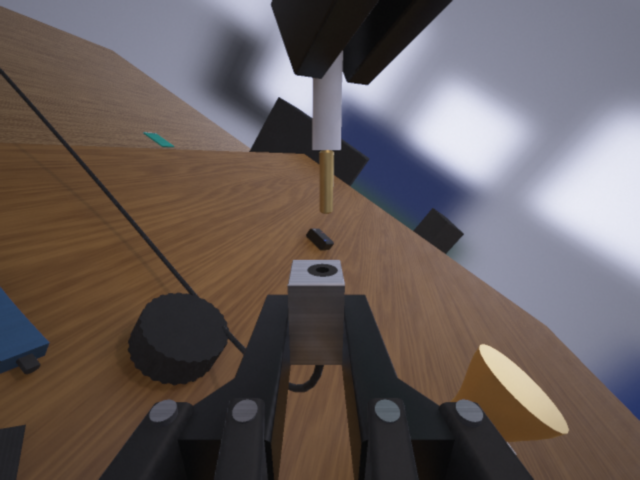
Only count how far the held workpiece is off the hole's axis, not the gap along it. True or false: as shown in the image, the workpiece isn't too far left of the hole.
True

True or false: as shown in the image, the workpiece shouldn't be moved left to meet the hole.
False

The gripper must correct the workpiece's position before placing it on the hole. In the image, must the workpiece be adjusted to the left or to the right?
To the left

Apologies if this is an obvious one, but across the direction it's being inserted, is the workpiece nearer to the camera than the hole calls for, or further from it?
further

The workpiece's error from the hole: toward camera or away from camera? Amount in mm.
Away from camera, 2.6 mm.

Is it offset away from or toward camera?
Away
